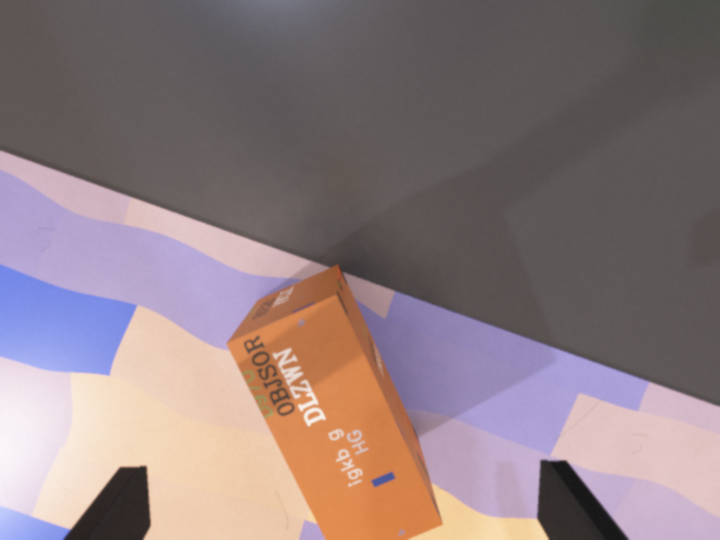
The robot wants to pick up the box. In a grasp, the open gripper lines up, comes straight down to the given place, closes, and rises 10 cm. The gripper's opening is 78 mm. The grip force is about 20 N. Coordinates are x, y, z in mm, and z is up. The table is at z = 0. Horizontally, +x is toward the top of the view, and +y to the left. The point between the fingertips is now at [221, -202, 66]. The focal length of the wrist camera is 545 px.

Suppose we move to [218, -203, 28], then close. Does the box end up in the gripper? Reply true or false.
true

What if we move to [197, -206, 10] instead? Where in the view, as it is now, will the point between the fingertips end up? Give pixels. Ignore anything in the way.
[359, 461]

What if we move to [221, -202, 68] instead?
[345, 497]
